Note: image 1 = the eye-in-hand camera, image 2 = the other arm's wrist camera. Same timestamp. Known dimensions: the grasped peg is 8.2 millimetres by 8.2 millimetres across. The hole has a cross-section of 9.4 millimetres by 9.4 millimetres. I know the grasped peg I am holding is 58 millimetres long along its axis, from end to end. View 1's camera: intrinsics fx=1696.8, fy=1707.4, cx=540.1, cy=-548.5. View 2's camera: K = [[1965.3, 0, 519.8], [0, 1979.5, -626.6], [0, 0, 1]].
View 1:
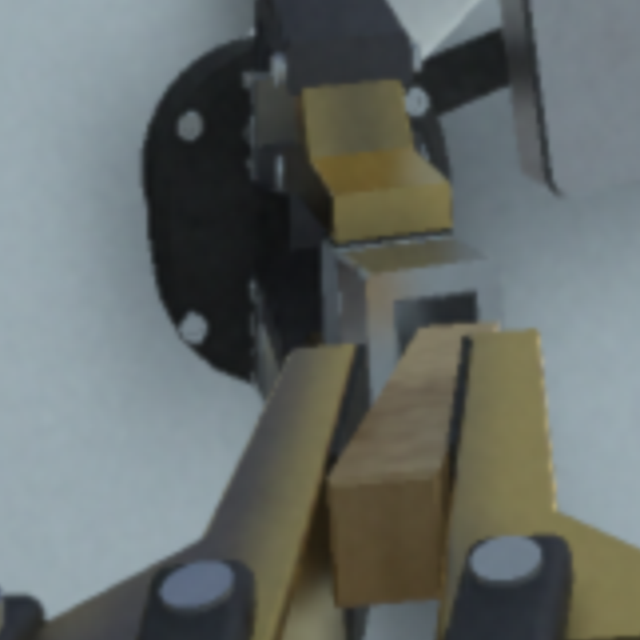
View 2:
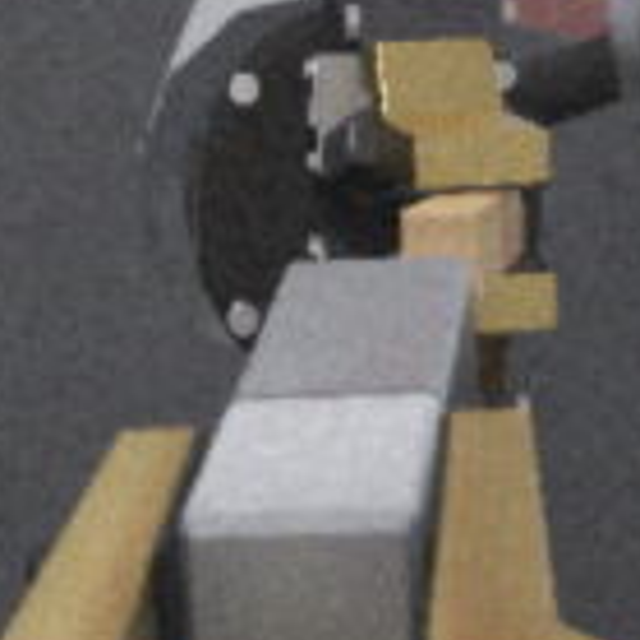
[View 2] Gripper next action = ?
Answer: Tilt the grasped peg's tail end 5° to the left and 17° toward the viewer, pivoting on its leading end. Move the grasped peg 2.9 mm to the left and 2.1 mm toward the viewer. Then slide it straight in.

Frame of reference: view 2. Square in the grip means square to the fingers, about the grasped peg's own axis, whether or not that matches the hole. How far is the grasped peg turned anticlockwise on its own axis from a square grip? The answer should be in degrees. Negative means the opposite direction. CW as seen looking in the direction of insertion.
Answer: 0

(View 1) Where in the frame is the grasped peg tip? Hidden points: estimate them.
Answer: (462, 367)

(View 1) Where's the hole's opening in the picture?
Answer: (438, 342)

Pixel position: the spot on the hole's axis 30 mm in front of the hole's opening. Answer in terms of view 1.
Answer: (494, 389)

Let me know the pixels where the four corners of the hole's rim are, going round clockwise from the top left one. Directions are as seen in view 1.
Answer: (397, 304), (473, 293), (479, 380), (401, 392)

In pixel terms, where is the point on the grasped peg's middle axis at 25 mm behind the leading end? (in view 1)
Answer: (435, 426)

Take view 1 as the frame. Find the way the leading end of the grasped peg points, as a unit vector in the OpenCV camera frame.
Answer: [0.05, 0.30, 0.95]

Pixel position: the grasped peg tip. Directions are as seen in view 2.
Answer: (441, 256)

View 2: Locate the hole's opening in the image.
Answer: (383, 355)

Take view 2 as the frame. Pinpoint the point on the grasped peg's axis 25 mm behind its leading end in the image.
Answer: (465, 236)

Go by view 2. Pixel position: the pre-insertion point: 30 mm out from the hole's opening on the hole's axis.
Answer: (421, 220)

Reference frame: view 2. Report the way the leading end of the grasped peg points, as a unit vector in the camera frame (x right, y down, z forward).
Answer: [-0.07, -0.33, -0.94]

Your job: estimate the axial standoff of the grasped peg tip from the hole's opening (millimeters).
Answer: 27.9 mm

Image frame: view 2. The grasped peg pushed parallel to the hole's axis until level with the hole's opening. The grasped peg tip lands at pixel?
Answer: (409, 387)

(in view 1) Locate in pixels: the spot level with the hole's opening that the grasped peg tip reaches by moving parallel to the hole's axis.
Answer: (413, 326)

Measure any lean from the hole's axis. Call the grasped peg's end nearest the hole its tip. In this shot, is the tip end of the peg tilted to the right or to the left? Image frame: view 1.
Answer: It's tilted to the right.

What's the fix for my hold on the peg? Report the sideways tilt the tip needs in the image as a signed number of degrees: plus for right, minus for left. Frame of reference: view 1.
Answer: -17°

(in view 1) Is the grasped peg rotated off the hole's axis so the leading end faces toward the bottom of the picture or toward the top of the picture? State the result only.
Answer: Up

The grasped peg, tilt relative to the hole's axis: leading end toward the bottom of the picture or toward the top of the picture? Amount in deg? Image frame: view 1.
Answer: Up, 2°
